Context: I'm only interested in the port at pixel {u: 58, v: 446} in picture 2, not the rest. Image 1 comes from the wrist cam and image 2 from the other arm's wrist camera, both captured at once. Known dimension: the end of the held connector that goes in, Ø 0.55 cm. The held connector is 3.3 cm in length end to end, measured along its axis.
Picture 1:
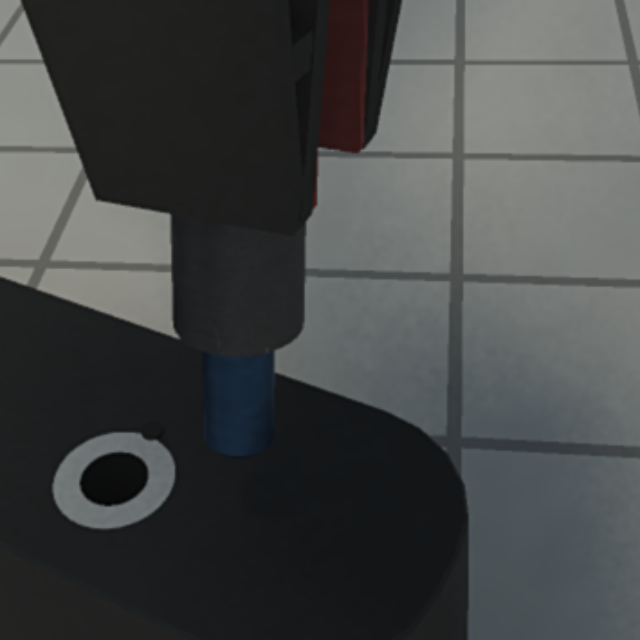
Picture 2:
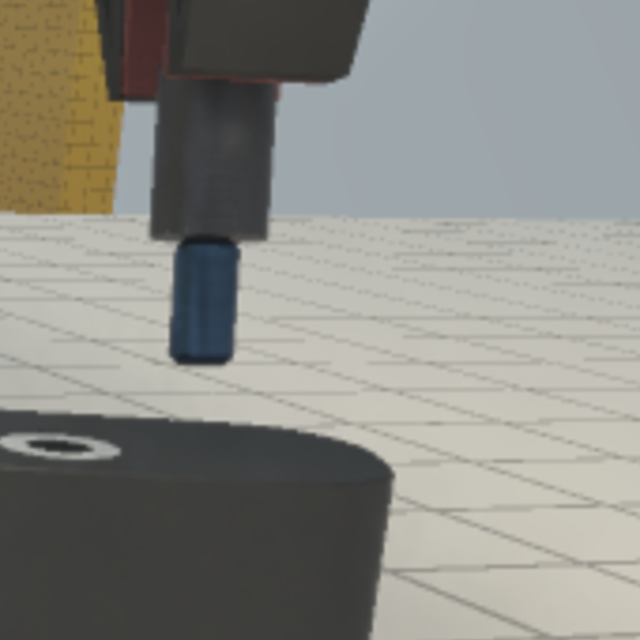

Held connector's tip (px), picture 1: (238, 443)
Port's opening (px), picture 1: (114, 478)
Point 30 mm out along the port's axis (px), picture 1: (55, 188)
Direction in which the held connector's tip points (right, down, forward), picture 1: [0.00, 0.94, 0.34]
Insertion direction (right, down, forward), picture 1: [0.09, 0.86, 0.51]
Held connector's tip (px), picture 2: (200, 366)
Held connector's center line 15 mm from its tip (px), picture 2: (210, 192)
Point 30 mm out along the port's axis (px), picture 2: (96, 96)
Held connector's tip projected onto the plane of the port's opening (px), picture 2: (190, 449)
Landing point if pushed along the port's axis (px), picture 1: (246, 508)
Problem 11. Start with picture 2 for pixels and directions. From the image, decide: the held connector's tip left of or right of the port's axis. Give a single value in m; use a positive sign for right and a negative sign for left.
0.0110
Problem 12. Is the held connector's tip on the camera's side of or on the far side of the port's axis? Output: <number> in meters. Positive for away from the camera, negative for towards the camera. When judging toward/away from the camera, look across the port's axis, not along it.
0.0044
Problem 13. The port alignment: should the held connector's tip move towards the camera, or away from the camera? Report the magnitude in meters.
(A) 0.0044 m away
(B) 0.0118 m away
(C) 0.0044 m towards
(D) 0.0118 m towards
C
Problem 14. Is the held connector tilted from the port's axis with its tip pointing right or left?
Right
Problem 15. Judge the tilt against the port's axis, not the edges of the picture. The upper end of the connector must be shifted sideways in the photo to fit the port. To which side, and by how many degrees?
Right, 3°
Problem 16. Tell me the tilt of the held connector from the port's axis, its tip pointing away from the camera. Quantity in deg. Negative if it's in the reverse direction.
-11
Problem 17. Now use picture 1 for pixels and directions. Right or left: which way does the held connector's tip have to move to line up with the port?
Left
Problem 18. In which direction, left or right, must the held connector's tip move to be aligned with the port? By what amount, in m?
0.0104 m left
